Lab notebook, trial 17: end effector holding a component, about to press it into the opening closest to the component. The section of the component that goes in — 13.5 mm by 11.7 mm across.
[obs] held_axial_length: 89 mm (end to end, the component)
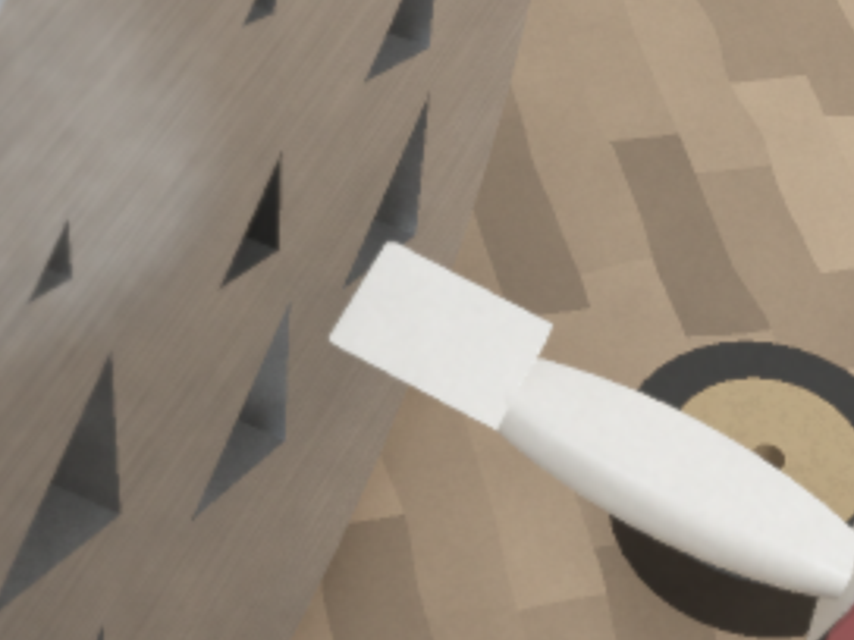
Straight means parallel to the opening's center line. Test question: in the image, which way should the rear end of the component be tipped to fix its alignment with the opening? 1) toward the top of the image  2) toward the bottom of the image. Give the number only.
1
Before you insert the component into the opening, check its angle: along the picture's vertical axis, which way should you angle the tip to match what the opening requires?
Down
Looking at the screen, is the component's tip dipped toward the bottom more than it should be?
No
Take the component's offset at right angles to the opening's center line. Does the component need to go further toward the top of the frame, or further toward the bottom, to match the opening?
Further toward the top
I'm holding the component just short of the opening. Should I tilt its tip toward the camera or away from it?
Away from the camera.
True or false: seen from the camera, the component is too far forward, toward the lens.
False
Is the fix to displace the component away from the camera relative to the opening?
No
